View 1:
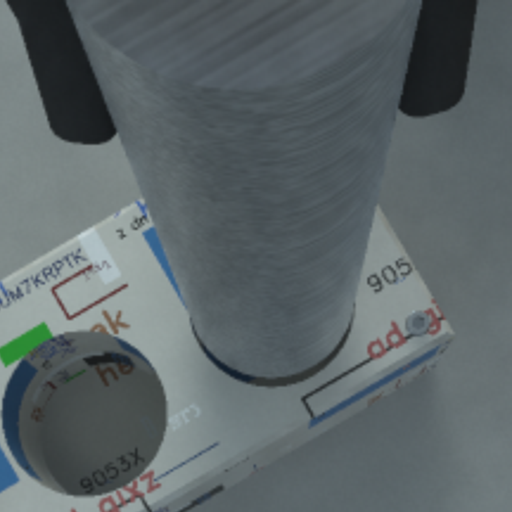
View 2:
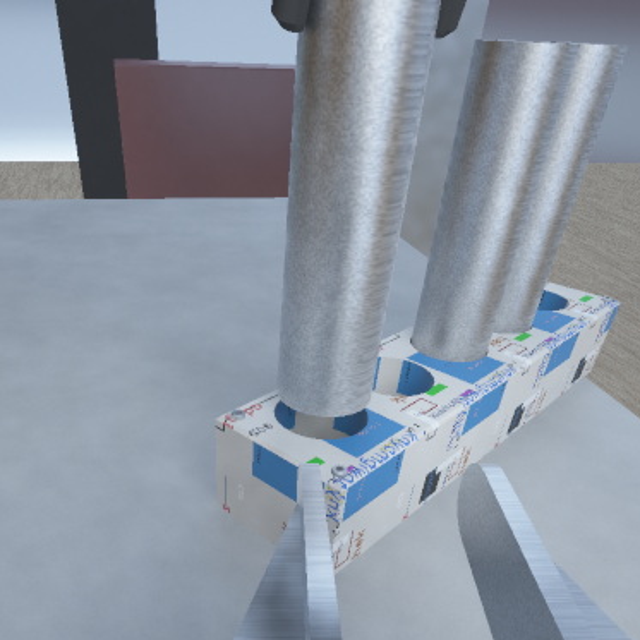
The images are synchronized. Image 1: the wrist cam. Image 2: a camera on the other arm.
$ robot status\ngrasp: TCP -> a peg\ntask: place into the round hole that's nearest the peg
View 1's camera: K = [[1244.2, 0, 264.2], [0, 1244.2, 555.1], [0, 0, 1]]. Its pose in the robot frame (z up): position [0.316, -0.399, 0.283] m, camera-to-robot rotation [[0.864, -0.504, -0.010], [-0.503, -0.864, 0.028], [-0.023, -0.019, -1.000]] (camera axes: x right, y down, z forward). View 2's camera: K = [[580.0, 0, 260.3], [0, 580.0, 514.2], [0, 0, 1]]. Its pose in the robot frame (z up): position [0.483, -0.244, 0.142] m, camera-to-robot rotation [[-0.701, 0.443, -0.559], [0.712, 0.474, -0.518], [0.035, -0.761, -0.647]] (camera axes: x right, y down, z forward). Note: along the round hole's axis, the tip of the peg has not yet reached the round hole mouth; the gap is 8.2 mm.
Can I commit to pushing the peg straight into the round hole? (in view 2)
Yes. It's lined up and straight, so guide it straight in.
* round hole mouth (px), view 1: (271, 304)
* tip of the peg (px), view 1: (270, 294)
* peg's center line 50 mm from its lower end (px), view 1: (264, 217)
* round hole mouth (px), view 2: (321, 413)
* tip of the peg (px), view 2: (323, 392)
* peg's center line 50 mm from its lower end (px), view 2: (342, 233)
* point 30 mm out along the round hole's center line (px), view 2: (330, 330)
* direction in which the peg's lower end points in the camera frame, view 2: [-0.04, 0.76, 0.65]
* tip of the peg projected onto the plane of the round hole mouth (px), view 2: (321, 413)
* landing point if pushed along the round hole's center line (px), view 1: (271, 304)
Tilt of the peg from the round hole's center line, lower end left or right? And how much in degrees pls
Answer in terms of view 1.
0°
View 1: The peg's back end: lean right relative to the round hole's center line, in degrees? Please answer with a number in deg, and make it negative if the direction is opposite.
0
